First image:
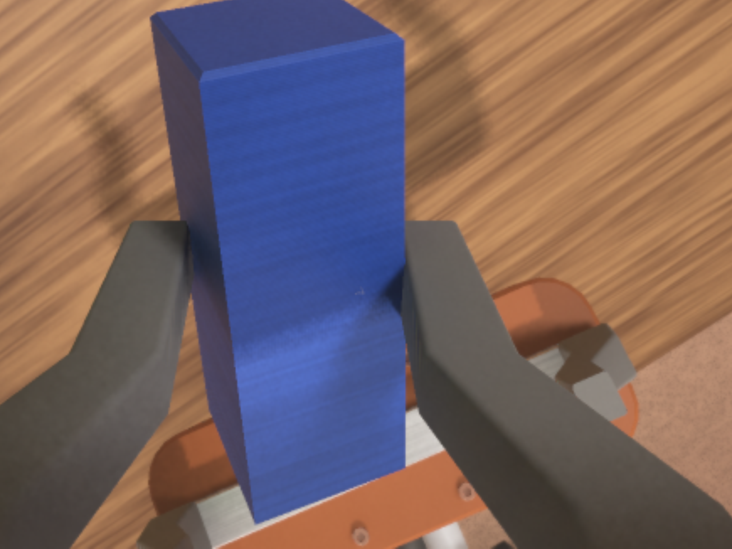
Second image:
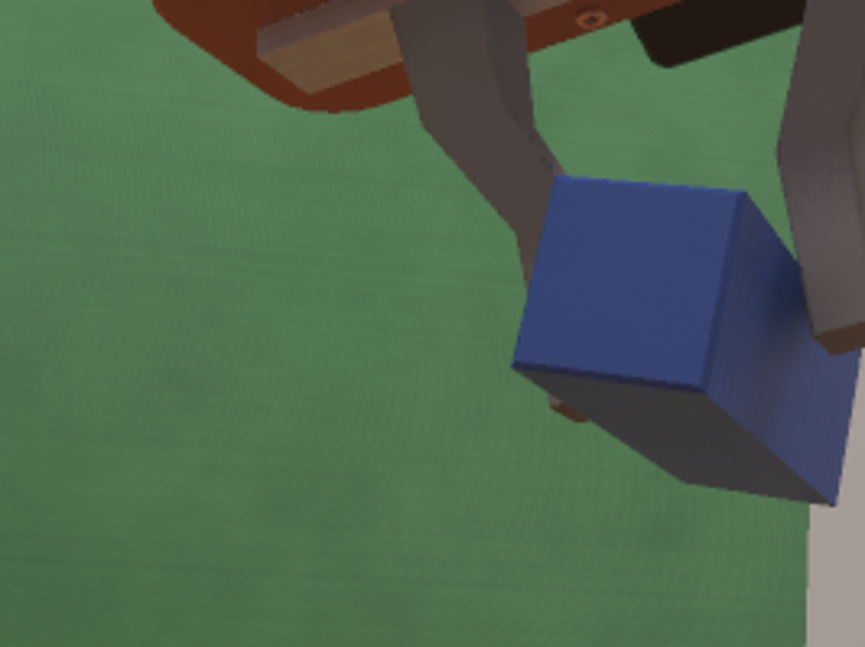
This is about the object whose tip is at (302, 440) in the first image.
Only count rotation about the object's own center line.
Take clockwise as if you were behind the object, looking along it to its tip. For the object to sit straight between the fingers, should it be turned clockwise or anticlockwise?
Clockwise

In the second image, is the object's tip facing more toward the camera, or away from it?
Toward

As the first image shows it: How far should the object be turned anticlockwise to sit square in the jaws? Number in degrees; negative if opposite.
-21
